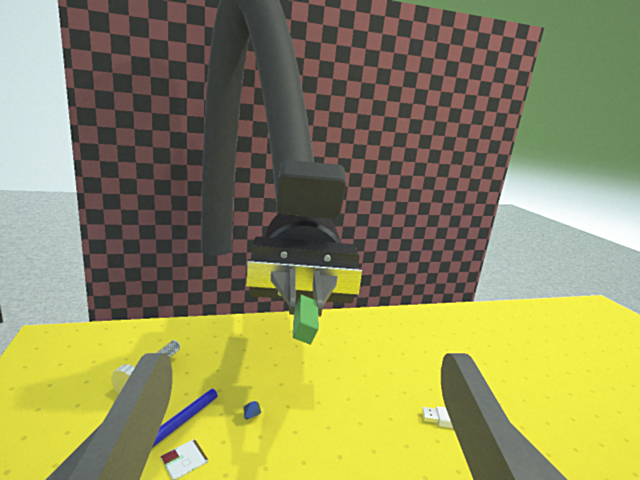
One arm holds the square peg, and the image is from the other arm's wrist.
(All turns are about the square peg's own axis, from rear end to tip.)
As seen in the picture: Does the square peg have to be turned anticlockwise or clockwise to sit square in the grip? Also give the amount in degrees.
18° anticlockwise
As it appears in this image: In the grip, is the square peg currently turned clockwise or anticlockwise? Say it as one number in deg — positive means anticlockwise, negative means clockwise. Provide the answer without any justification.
-18
